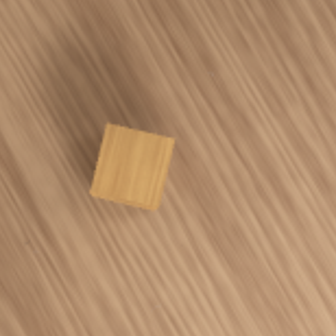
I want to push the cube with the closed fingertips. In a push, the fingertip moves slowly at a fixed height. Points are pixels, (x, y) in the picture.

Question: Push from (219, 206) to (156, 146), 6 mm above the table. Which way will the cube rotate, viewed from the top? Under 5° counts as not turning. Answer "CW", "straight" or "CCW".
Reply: CCW
